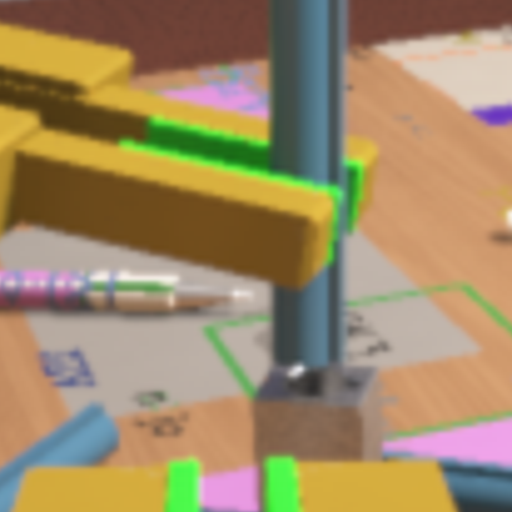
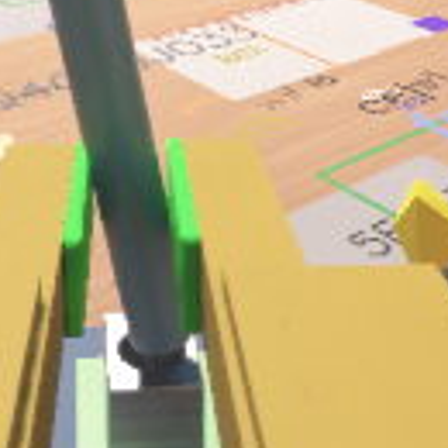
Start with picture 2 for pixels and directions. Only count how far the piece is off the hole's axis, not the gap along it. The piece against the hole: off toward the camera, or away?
toward the camera
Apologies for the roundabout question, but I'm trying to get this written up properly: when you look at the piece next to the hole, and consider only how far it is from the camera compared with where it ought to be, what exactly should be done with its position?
Move it farther from the camera
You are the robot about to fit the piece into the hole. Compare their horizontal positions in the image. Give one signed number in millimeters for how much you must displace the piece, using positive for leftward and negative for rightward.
+1.5 mm
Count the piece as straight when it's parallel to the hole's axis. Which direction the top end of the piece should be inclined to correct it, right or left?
It should be inclined to the right.
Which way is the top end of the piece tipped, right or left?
It's tipped left.
